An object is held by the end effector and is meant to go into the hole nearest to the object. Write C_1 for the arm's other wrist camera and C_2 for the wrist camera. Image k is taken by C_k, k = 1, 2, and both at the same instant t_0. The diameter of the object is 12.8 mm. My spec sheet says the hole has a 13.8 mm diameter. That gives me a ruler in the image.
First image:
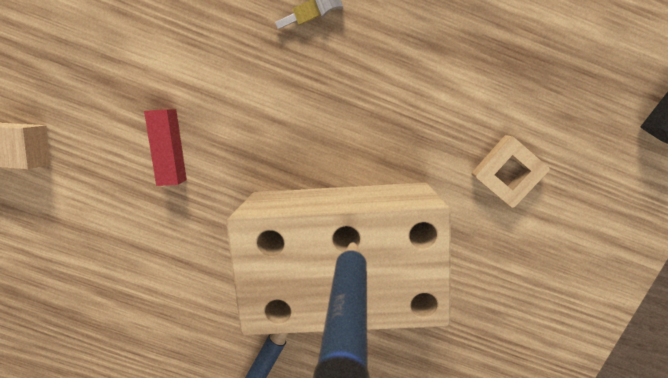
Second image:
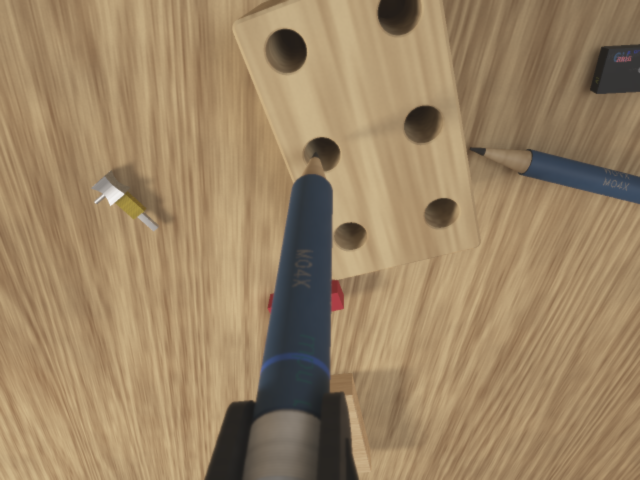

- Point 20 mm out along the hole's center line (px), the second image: [320, 178]
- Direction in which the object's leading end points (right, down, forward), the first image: [0.07, -0.22, 0.97]
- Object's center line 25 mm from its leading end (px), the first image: [351, 262]
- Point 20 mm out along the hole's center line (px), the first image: [346, 255]
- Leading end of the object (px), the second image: [315, 153]
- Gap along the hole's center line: 0.006 m
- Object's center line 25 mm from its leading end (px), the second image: [312, 187]
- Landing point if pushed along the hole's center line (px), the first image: [353, 237]
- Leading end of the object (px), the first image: [353, 241]
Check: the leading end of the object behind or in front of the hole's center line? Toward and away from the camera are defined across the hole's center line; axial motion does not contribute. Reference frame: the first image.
In front
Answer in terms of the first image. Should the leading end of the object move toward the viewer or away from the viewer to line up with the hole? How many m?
0.001 m away
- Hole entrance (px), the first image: [346, 239]
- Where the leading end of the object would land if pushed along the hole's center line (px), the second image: [316, 147]
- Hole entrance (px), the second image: [322, 155]
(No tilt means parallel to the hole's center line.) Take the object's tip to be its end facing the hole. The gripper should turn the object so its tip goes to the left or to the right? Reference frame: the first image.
So the tip goes to the left.
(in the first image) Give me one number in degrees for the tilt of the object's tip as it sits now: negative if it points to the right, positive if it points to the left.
-3°
